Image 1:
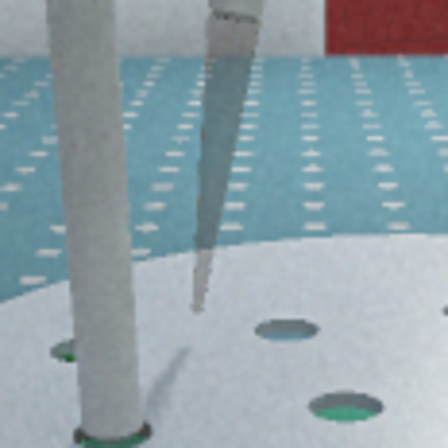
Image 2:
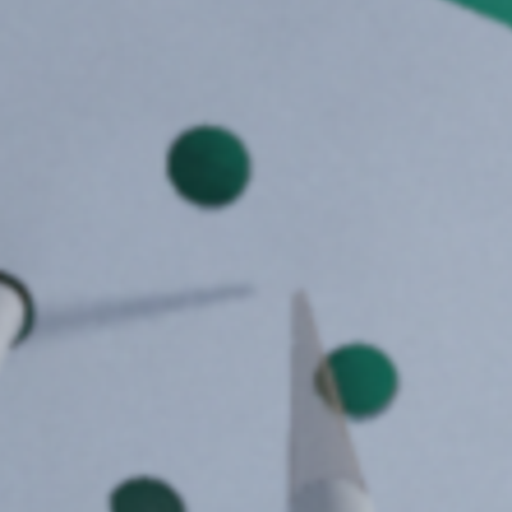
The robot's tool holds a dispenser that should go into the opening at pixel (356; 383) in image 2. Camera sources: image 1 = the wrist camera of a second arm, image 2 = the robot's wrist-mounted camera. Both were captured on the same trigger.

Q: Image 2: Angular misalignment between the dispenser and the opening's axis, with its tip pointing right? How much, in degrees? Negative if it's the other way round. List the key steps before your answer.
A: Tip at (299, 295)
30 mm back along its center line: (318, 433)
If it were straight, that would be at (297, 391)
The difference has a component of 18.8 px right
At about 10.5 px/mm, that's 18.8 / 10.5 = 1.8 mm
Its tail end leans asin(1.8 / 30) = 3° that way, so its tip points left
Answer: -3
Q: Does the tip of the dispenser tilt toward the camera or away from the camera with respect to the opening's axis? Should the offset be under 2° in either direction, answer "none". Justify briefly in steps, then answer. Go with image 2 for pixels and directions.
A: If it were straight, the dispenser would be seen about 18° from end-on
It's seen about 26° from end-on
Its tail end leans 26 - 18 = 8° away from the camera, so its tip points toward the camera
Answer: Toward
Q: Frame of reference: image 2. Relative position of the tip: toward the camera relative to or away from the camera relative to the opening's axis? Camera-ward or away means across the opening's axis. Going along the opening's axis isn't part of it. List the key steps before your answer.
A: Image 2: tip at (299, 295), opening at (356, 383)
Image 1: tip at (196, 312), opening at (286, 329)
Let g be the gap along the axis, d the offset away from image 2's camera, and s the offset to the right in image 2
s ≈ -6.2 mm
In image 2 it looks -10.4 mm out along the axis: 0.36 g + 0.93 d + 0.05 s = -10.4
In image 1 it looks 2.6 mm out along the axis: 0.94 g - 0.1 d + 0.32 s = 2.6
Solving: g = 3.6 mm, d = -12.2 mm
Answer: Toward
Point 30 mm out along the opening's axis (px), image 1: (284, 131)
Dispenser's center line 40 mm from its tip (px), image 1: (231, 37)
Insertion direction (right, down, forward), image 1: [0.00, 0.90, 0.43]
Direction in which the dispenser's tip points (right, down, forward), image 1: [-0.16, 0.90, 0.41]
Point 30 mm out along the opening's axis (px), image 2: (365, 491)
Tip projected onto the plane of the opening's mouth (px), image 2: (299, 285)
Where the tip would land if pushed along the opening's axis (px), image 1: (197, 335)
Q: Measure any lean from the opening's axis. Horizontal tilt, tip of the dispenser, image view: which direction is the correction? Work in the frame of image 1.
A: Right
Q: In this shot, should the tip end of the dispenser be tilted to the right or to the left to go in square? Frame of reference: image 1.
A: It should be tilted to the right.
